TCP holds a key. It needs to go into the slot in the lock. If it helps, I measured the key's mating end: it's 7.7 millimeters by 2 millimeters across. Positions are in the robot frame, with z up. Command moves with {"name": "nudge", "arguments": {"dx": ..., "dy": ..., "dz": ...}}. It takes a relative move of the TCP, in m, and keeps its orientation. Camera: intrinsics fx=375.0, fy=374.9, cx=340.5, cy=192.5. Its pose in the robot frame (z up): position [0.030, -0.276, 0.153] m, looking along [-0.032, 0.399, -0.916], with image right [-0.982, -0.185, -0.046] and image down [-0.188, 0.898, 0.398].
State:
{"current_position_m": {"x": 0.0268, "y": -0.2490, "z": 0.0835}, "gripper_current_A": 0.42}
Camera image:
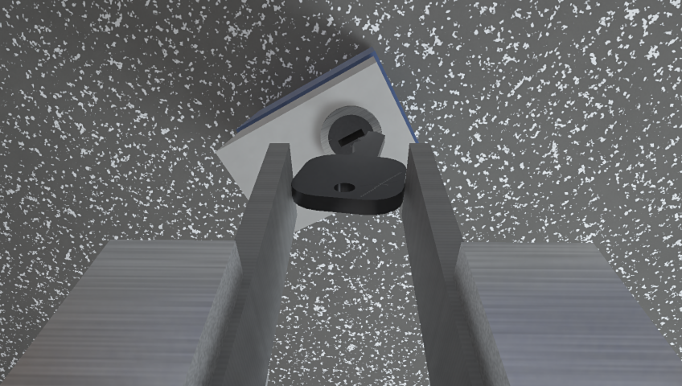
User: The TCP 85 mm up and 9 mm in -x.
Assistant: {"name": "nudge", "arguments": {"dx": -0.0090, "dy": 0.0000, "dz": 0.0850}}
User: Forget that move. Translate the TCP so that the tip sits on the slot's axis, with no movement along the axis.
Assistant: {"name": "nudge", "arguments": {"dx": 0.0053, "dy": 0.0038, "dz": 0.0000}}
